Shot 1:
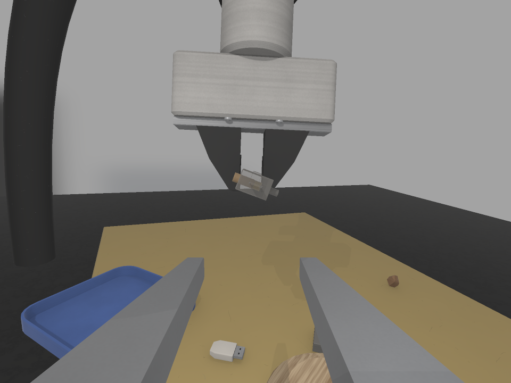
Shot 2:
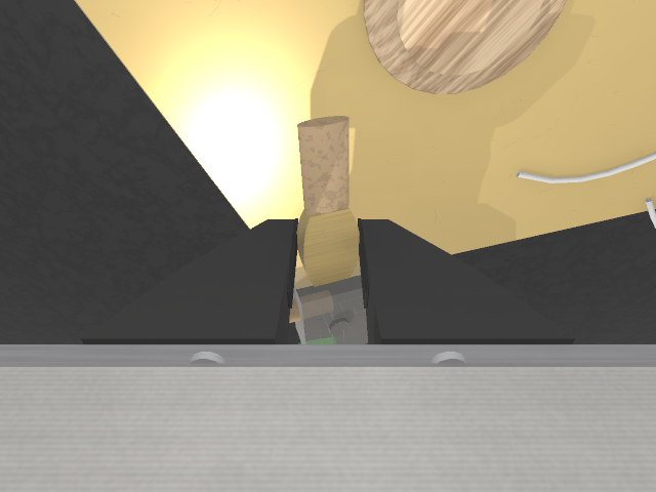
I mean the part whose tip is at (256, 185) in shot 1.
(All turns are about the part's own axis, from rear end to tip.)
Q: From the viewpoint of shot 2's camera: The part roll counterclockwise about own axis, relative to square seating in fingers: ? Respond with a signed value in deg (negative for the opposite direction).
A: 19
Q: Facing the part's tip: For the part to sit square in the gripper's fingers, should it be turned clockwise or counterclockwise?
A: Counterclockwise
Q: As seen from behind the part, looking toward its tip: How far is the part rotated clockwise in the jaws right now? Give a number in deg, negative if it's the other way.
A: -19
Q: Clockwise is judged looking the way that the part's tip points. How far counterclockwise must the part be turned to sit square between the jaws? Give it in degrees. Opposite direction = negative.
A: -19
